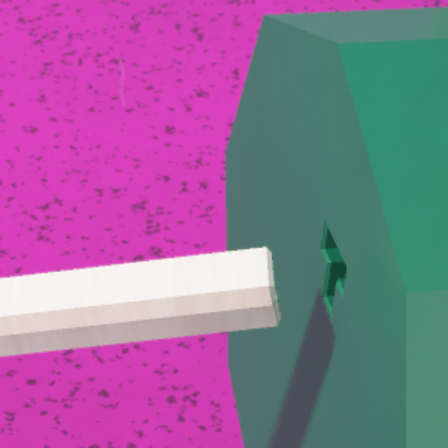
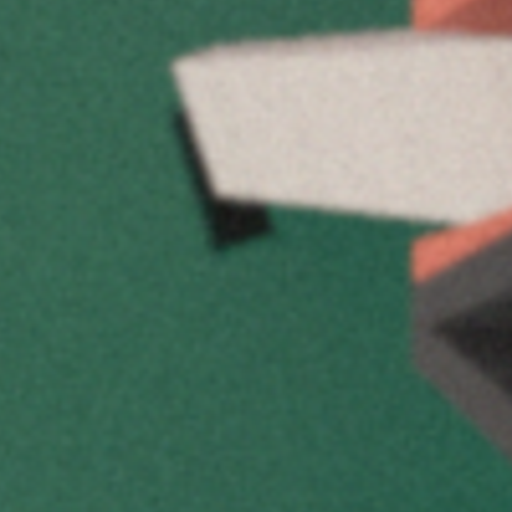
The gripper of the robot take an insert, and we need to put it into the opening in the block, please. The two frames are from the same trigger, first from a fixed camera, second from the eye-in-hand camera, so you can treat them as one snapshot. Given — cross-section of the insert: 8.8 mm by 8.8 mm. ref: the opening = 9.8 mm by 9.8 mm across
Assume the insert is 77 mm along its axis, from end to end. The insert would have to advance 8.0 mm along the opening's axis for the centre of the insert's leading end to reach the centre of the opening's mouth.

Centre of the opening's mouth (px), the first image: (330, 275)
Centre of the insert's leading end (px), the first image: (276, 292)
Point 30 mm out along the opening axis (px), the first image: (108, 288)
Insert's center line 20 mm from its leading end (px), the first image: (126, 310)
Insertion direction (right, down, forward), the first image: [0.99, -0.05, 0.11]
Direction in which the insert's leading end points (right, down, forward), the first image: [0.97, -0.14, -0.18]
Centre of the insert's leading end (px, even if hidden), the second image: (256, 105)
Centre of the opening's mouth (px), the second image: (267, 159)
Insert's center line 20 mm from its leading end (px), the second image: (340, 105)
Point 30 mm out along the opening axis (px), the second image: (253, 101)
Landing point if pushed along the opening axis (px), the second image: (260, 120)
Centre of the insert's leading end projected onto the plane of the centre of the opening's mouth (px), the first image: (336, 289)
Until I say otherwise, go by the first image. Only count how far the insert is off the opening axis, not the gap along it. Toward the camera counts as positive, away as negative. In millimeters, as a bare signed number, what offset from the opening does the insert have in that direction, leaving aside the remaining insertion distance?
1.9
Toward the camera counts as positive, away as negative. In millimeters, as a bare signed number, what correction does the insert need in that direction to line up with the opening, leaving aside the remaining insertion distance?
-1.9
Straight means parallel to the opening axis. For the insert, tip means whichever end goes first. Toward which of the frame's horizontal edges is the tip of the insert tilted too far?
Toward the top edge
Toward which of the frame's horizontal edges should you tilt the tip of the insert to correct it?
Toward the bottom edge
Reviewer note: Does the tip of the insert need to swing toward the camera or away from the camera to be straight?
The tip needs to swing 17° away from the camera.
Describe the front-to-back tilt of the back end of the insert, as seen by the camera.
Leaning away from the camera
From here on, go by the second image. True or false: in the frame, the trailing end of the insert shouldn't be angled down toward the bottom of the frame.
True
